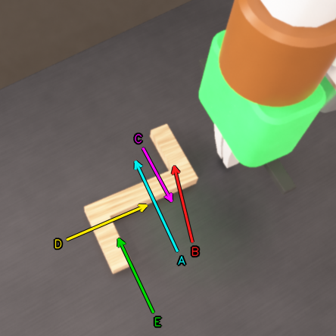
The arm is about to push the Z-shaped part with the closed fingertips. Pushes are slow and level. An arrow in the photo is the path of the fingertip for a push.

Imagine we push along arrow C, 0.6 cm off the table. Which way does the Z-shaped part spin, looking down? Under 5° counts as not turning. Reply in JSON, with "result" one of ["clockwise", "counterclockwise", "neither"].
{"result": "clockwise"}
